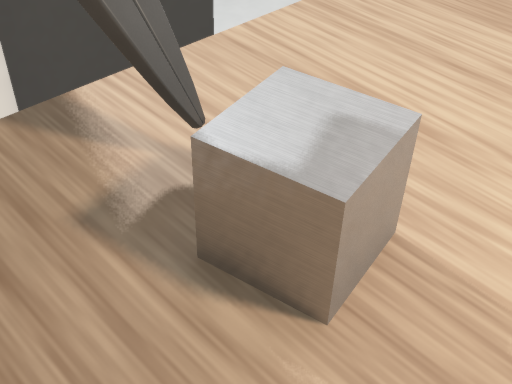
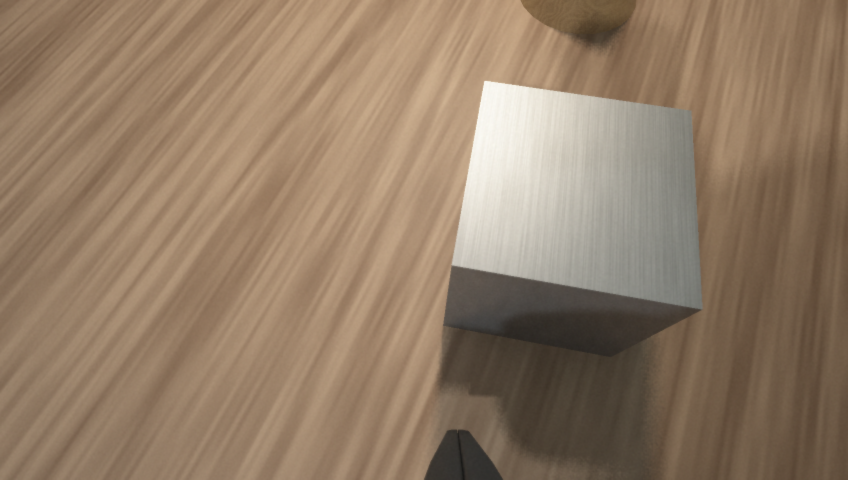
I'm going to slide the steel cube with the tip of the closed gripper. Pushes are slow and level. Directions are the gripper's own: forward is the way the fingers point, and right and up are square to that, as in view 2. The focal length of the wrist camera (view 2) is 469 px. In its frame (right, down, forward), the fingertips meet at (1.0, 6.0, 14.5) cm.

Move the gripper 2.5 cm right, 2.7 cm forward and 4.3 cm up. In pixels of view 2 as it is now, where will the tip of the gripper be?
(526, 281)

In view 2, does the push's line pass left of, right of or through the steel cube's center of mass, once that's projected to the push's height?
Through it

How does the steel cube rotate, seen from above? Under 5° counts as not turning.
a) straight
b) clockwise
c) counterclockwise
a

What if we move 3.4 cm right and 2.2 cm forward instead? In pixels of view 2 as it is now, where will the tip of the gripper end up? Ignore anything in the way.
(550, 402)
